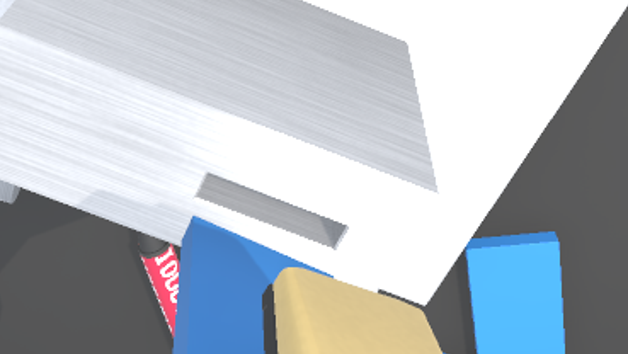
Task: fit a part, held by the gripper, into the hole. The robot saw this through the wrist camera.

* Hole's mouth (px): [271, 213]
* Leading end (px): [257, 257]
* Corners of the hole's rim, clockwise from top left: [207, 174], [347, 227], [333, 250], [195, 198]
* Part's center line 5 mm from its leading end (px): [260, 273]
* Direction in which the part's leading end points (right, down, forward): [-0.04, -0.07, 1.00]
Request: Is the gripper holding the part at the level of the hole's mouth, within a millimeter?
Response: No
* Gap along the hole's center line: 0.010 m
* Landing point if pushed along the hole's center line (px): [262, 209]
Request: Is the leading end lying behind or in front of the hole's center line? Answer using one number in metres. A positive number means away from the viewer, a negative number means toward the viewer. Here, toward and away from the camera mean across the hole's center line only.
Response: 0.000
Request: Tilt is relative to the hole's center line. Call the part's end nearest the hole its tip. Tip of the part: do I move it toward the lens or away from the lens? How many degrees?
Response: Toward the lens, 20°
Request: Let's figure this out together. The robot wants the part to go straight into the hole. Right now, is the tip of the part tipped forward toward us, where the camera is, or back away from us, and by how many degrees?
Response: Back away from us, 20 degrees.
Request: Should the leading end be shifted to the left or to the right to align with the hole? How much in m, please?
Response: Right, 0.001 m
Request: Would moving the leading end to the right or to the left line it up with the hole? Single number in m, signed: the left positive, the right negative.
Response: -0.001
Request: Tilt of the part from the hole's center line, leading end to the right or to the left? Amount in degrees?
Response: Left, 6°
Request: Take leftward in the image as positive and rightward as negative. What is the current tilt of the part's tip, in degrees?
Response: 6°
